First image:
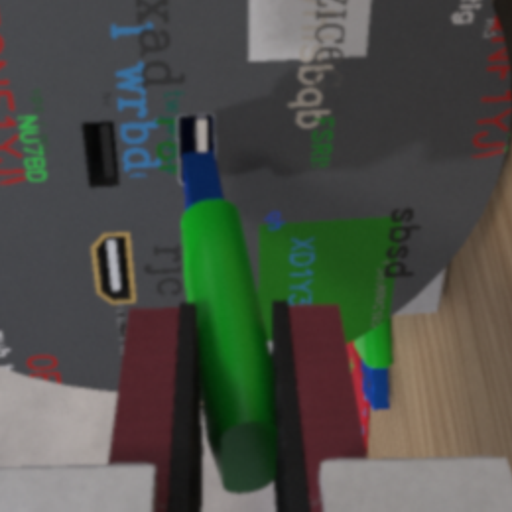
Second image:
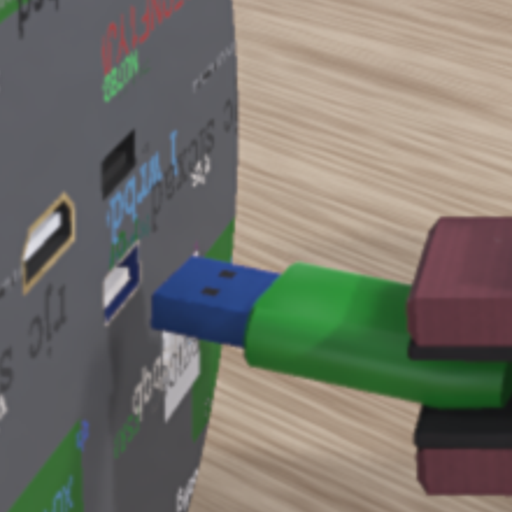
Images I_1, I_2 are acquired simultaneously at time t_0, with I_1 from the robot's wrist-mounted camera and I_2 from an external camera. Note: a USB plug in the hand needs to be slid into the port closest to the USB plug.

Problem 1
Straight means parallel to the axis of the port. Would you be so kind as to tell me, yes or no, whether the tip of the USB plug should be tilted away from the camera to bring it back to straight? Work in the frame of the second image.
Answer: No
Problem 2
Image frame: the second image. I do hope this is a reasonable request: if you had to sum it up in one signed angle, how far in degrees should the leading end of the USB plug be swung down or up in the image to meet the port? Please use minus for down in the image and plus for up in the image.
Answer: -6.1°
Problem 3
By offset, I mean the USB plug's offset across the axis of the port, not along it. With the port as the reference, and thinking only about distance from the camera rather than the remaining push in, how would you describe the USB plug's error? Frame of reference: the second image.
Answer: Closer to the camera than the target
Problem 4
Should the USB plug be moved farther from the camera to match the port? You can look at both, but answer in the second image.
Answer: Yes
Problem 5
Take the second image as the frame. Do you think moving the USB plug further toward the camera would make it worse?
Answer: Yes
